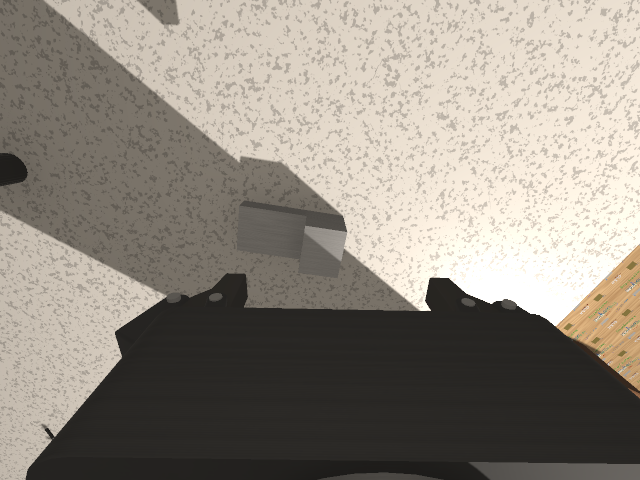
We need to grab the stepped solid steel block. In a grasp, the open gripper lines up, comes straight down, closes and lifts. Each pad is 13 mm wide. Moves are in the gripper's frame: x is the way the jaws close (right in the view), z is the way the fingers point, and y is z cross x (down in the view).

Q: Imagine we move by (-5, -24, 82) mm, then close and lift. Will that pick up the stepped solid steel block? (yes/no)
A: no

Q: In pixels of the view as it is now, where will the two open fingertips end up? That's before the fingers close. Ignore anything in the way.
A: (265, 191) and (383, 194)

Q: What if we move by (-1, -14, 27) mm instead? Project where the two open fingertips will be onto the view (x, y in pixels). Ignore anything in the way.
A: (254, 235) and (411, 238)

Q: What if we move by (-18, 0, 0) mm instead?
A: (206, 285) and (387, 289)
